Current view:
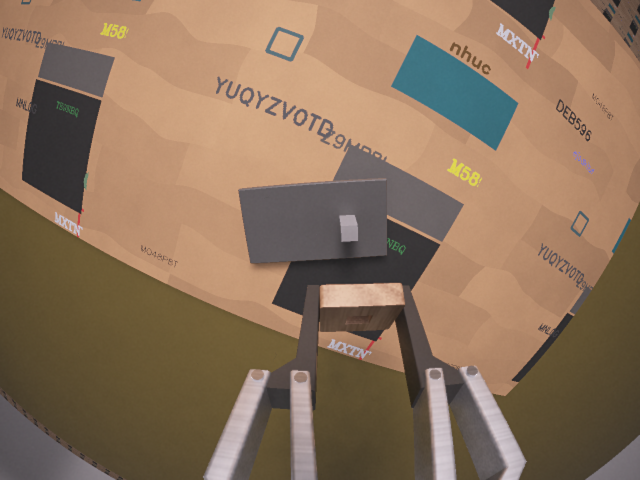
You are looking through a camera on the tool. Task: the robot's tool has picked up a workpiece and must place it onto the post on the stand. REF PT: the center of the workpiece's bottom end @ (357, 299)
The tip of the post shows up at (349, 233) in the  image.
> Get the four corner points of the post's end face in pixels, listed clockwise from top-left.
(340, 226), (357, 225), (358, 240), (341, 241)

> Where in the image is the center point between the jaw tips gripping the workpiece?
(357, 298)

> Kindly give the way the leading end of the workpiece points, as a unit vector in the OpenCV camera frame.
[-0.02, -0.83, 0.55]

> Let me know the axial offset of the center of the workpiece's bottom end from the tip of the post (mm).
41.1 mm

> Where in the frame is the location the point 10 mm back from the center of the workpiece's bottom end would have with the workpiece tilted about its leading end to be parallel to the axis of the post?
(359, 311)

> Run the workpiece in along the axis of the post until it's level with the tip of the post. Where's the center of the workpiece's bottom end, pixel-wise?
(351, 262)

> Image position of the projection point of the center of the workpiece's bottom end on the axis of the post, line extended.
(356, 265)

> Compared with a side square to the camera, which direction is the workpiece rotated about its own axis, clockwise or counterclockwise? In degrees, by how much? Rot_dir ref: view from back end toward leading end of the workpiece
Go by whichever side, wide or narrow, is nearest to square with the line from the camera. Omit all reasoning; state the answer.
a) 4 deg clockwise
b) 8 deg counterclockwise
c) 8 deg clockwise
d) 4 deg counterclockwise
c

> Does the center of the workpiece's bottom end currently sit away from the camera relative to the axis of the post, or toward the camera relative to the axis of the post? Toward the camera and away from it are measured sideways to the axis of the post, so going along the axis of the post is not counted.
Away

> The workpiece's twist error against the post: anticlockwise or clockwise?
The twist error is clockwise.

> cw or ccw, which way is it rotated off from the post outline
cw

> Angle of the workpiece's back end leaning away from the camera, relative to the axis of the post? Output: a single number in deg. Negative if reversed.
34

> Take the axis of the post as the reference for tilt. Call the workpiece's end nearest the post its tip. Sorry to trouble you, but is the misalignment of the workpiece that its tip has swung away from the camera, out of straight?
No

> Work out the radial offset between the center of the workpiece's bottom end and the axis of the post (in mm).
19.0 mm
